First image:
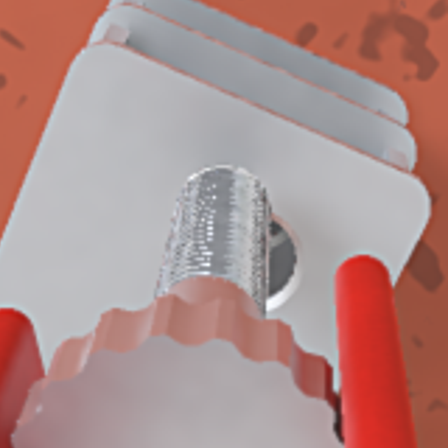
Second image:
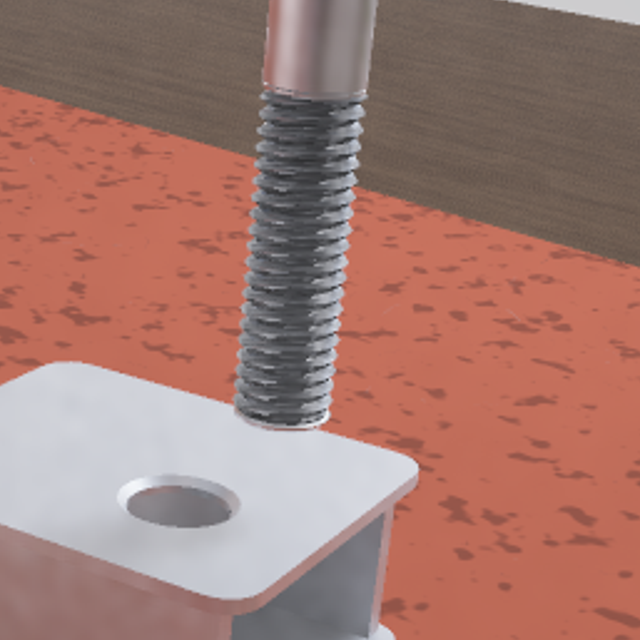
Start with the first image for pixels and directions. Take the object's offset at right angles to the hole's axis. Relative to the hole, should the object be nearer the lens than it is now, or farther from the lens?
Farther
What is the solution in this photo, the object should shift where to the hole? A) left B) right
B
